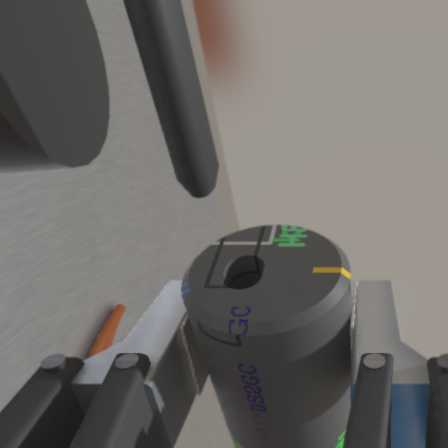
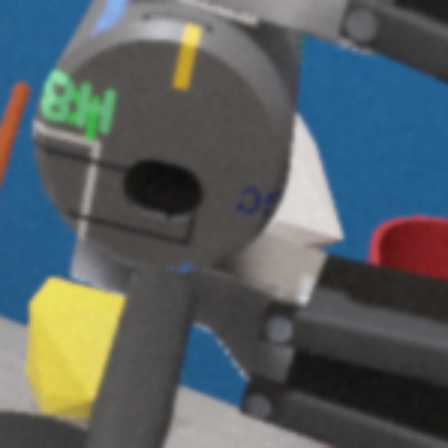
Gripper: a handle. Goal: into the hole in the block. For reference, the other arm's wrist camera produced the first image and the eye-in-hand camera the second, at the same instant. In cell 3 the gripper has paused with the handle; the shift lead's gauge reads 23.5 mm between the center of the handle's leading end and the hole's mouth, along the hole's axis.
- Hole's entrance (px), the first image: [243, 271]
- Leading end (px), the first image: [203, 190]
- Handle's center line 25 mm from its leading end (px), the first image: [167, 54]
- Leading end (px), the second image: [165, 280]
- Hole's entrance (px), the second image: [162, 190]
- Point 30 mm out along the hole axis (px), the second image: [138, 275]
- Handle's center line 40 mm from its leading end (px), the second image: [127, 430]
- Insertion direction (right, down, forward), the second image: [0.01, -0.56, 0.83]
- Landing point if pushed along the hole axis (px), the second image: [182, 214]
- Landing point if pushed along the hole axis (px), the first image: [227, 282]
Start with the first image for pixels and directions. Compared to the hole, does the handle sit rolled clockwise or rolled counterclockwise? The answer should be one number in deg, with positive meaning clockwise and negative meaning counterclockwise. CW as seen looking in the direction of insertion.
+12
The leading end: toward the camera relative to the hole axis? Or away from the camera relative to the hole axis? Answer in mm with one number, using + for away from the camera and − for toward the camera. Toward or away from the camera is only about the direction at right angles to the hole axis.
-2.4
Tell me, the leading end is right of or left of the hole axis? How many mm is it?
Left, 4.0 mm
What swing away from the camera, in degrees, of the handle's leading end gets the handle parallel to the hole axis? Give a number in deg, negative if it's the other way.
0
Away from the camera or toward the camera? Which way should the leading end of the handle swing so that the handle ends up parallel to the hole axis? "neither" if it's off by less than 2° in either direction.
neither
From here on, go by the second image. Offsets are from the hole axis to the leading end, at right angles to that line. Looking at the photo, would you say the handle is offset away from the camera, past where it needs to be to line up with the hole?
Yes
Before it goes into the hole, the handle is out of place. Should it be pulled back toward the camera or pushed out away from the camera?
Pulled back
